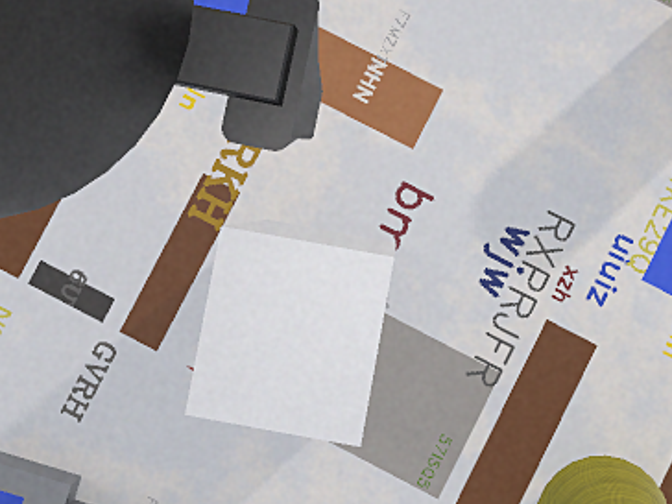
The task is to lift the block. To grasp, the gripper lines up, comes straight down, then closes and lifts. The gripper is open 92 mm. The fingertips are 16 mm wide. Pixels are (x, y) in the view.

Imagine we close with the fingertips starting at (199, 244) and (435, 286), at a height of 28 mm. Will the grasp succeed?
Yes
